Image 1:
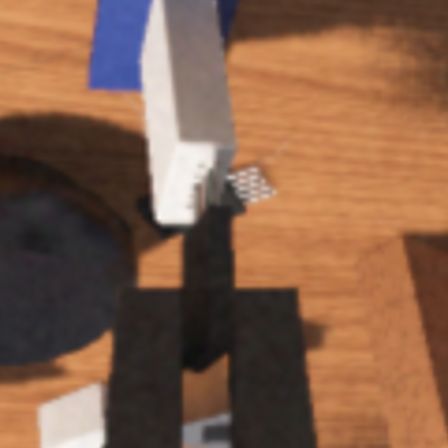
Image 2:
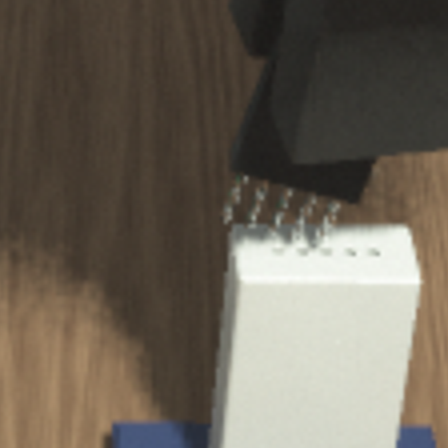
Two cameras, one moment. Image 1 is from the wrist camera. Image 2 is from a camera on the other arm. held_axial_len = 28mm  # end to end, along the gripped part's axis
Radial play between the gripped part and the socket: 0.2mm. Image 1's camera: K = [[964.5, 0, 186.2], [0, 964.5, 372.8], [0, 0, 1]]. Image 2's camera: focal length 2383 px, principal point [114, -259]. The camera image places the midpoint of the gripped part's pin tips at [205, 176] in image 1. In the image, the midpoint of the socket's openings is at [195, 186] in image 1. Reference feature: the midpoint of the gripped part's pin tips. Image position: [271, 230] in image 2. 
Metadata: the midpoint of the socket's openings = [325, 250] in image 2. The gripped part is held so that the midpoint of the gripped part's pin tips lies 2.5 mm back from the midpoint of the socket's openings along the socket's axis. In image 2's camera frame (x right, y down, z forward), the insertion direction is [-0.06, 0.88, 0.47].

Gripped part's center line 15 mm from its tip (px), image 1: [206, 272]
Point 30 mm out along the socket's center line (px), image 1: [217, 361]
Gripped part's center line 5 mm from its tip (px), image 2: [286, 195]
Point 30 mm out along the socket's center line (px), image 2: [355, 15]
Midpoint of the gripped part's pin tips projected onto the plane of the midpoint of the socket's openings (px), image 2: [269, 249]
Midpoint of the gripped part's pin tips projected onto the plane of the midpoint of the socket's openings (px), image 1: [203, 162]
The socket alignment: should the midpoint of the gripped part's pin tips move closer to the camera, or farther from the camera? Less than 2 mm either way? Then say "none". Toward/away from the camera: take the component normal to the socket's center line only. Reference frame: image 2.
none
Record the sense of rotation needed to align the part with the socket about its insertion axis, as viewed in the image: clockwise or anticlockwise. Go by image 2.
anticlockwise
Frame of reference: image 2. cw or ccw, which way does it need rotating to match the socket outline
ccw
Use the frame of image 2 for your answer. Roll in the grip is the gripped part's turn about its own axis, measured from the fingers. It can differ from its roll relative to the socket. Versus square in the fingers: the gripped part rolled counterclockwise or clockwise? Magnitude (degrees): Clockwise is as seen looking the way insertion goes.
17.3° clockwise
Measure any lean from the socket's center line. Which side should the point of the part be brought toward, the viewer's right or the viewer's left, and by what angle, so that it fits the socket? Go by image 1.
The viewer's left, 6.5°
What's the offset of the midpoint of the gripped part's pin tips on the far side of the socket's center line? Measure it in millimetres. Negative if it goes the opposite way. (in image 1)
-5.7
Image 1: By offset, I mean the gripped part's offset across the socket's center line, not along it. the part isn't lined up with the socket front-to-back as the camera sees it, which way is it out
forward, toward the camera
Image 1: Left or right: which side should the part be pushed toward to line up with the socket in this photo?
left
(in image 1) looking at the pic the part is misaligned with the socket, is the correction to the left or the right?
to the left
